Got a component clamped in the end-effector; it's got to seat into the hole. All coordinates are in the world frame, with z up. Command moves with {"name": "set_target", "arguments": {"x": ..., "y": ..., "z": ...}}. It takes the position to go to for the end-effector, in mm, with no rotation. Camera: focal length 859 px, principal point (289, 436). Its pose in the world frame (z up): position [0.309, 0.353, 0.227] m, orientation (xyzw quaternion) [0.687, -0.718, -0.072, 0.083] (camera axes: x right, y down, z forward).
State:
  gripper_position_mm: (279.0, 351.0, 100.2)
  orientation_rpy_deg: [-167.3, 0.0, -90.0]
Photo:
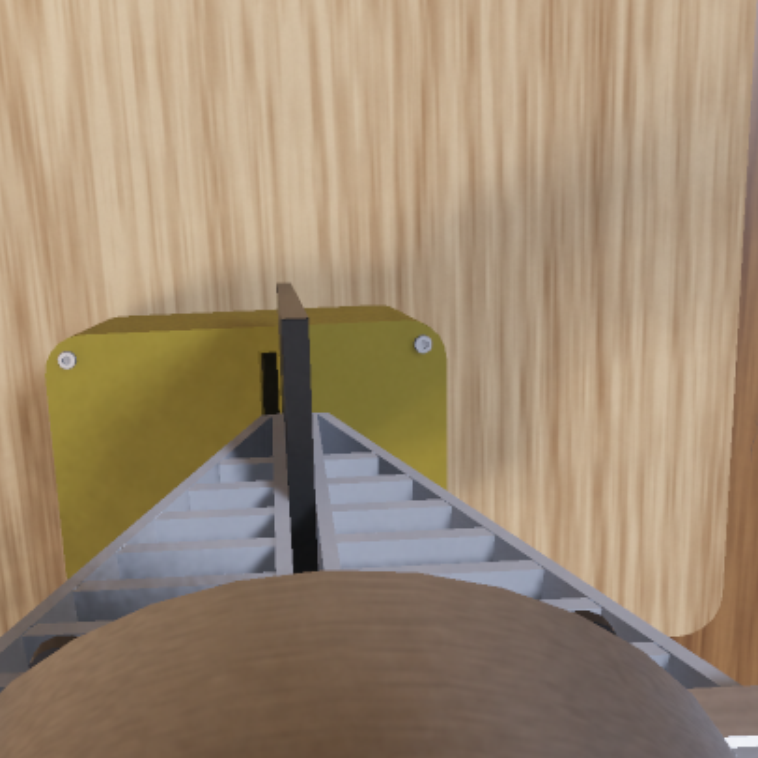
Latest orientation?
[-167.3, 0.0, -90.0]
